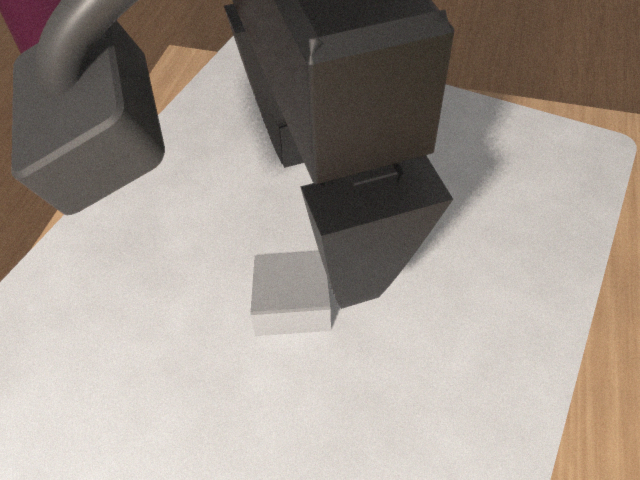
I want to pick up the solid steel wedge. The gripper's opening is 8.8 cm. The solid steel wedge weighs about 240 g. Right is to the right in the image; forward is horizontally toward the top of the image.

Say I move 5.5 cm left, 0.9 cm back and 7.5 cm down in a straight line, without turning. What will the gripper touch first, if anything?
The table
